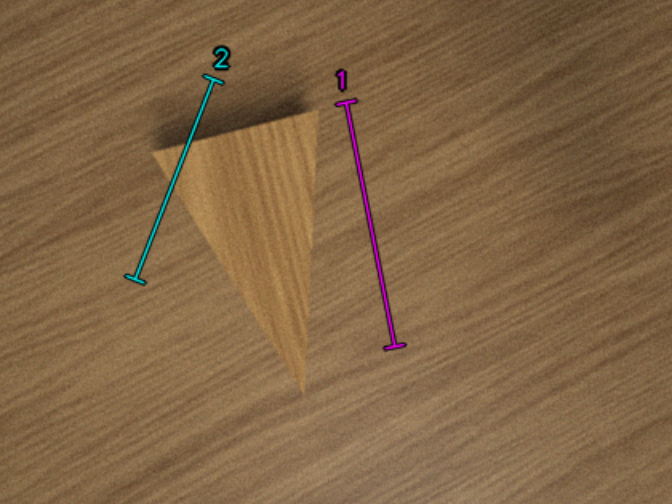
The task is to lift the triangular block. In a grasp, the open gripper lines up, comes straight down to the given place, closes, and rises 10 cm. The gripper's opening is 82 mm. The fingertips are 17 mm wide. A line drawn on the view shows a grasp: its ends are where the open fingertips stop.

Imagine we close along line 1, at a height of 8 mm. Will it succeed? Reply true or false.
false
